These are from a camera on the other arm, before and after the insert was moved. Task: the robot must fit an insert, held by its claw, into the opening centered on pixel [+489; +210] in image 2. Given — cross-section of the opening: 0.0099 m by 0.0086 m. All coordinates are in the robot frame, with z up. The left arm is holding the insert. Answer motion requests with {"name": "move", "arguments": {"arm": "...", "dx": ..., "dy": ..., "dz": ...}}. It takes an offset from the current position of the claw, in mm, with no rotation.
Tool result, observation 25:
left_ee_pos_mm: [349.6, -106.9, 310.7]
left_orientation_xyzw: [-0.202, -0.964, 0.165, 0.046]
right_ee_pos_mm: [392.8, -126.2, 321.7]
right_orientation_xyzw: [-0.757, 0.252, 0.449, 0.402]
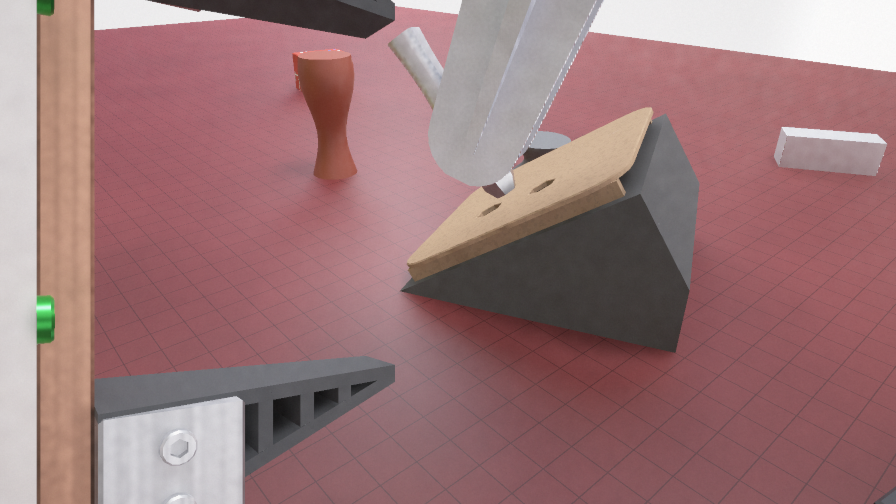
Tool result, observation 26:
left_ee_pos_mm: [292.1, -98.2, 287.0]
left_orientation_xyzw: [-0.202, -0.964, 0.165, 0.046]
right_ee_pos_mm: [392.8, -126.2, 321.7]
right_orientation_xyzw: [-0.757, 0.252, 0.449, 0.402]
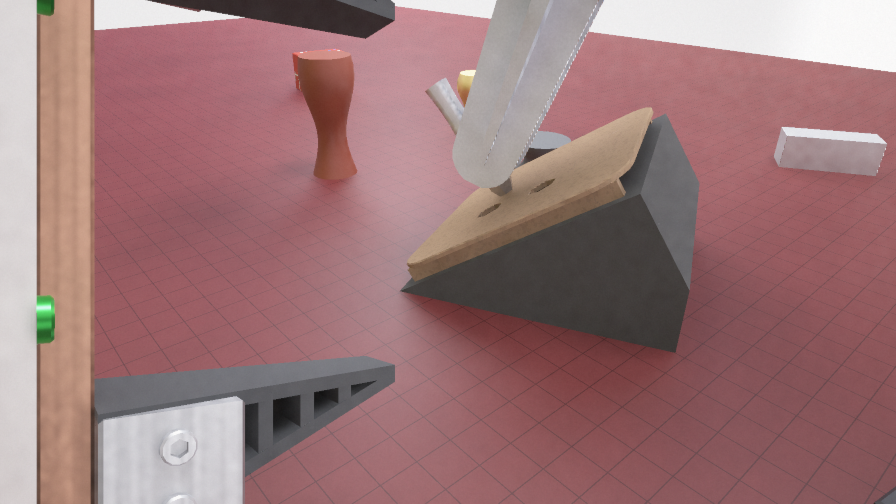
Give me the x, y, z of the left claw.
[292.1, -98.2, 287.0]
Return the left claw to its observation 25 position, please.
{"name": "move", "arguments": {"arm": "left", "dx": 57.5, "dy": -8.7, "dz": 23.7}}
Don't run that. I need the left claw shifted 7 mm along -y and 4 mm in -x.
{"name": "move", "arguments": {"arm": "left", "dx": -4.0, "dy": -7.0, "dz": 0.0}}
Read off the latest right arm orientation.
[-0.757, 0.252, 0.449, 0.402]
